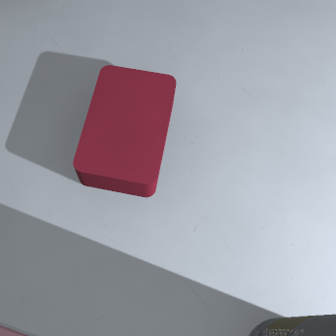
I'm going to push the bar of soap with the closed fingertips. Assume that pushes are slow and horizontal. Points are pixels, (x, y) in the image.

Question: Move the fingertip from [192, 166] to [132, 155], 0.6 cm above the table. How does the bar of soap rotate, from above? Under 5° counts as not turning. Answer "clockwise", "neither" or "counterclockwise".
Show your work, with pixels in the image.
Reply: In the image, it goes mostly left.
The center of mass is at [127, 129]. Projected to the push's height, it's at [127, 134].
The push's line passes below the center of mass.
Pushing left, below the center of mass, turns it clockwise.
Answer: clockwise
